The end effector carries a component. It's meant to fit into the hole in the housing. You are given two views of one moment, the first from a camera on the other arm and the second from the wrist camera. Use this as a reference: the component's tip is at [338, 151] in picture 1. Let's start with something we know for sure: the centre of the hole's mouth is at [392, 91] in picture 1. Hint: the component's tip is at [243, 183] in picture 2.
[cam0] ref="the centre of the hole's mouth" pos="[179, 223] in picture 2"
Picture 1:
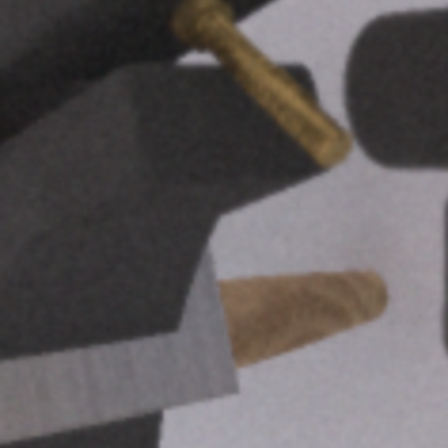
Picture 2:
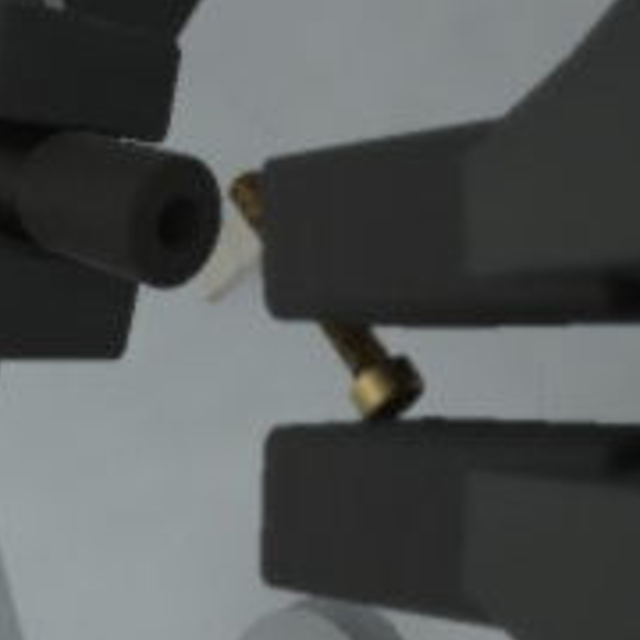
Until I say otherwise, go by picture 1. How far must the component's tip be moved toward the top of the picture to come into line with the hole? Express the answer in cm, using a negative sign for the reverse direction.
0.40
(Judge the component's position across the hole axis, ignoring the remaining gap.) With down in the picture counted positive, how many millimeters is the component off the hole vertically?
4.0 mm
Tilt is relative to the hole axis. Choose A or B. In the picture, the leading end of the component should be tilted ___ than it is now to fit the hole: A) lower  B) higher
B
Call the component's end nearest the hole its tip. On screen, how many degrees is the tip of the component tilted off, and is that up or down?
33.6°, down
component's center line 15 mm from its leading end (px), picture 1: [225, 42]
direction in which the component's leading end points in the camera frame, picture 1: [0.38, 0.54, -0.75]
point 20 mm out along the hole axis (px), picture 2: [399, 293]
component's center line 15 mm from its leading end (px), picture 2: [360, 349]
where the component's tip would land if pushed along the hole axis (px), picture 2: [189, 170]
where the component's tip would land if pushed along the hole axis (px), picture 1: [394, 152]
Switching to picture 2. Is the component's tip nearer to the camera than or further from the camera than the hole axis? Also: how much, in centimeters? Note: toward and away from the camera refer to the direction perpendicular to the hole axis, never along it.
nearer, 0.03 cm
